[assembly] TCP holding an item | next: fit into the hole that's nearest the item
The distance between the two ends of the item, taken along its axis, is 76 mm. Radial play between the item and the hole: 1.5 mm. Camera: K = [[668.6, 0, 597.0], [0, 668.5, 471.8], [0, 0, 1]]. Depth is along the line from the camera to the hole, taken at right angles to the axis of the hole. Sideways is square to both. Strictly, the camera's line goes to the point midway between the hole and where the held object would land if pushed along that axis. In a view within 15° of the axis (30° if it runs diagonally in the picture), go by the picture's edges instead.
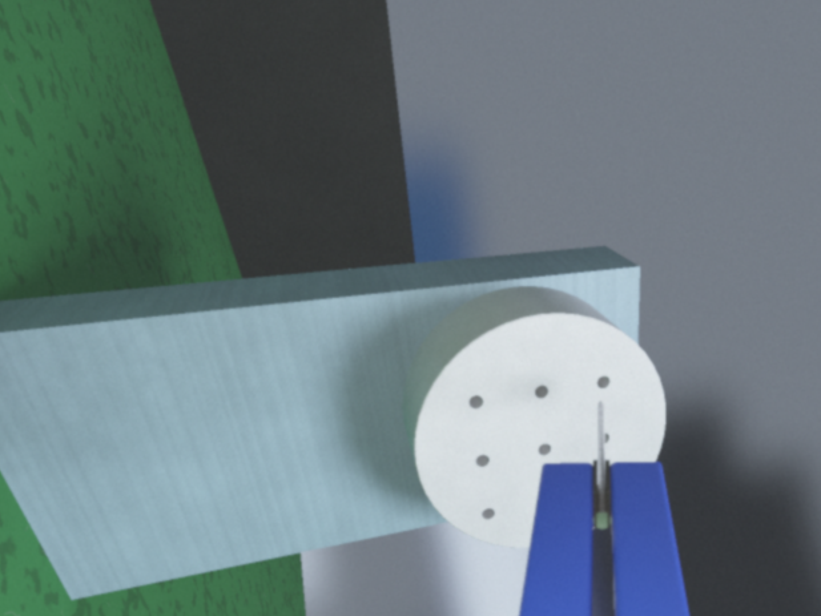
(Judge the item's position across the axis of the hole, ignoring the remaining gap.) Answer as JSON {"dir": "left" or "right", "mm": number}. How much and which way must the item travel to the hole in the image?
{"dir": "right", "mm": 5.2}
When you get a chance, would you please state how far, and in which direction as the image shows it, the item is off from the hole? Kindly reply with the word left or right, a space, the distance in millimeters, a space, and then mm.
left 5.2 mm
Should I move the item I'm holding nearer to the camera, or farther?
I should move it farther.
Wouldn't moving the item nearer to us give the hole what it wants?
No
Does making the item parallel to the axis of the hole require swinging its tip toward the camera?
Yes
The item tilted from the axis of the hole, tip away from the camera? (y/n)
Yes
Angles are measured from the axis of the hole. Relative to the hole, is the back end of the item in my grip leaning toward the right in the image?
No
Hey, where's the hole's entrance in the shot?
(603,382)
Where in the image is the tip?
(600,401)
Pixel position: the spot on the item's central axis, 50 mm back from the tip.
(601,469)
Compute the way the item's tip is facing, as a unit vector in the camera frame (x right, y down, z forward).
[0.00, -0.47, 0.88]
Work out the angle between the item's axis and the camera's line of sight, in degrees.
22.2°
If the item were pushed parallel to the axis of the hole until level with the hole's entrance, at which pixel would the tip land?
(585,384)
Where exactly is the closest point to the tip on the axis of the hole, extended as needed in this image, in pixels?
(619,398)
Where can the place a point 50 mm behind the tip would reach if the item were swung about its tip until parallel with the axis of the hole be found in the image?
(662,472)
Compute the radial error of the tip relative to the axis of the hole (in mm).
6.8 mm
